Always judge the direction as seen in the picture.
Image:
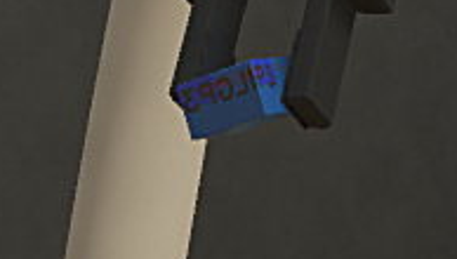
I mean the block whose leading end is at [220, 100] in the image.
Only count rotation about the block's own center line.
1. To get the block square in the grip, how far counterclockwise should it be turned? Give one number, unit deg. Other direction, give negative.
-19
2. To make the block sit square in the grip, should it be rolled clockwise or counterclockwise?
Clockwise
